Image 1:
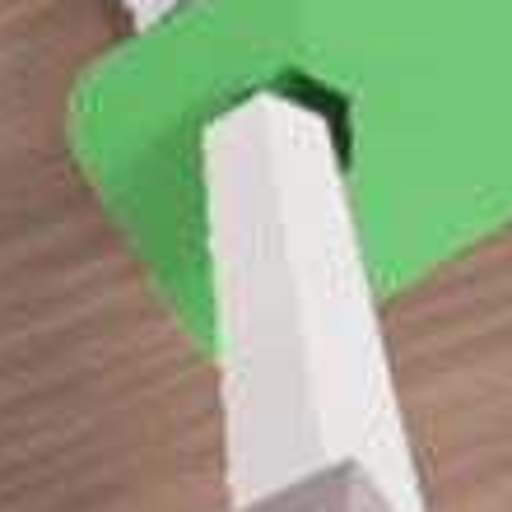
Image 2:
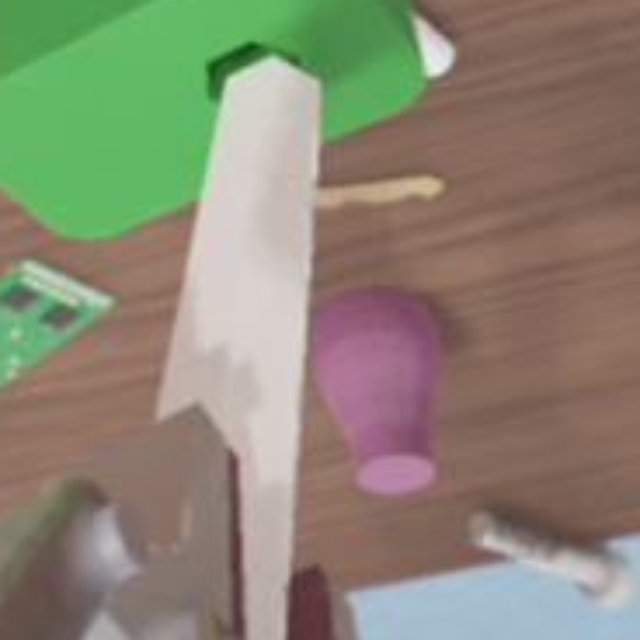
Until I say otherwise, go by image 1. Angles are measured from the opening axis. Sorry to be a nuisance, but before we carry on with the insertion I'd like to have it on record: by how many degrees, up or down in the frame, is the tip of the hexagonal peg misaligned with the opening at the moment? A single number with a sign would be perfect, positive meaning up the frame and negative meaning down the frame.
+16°
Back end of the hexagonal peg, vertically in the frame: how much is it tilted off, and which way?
16°, down
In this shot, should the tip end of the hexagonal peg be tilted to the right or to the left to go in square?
It should be tilted to the right.
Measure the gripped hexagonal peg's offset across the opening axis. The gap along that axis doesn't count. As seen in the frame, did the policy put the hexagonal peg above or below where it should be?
Below
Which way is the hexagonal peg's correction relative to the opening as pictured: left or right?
Right
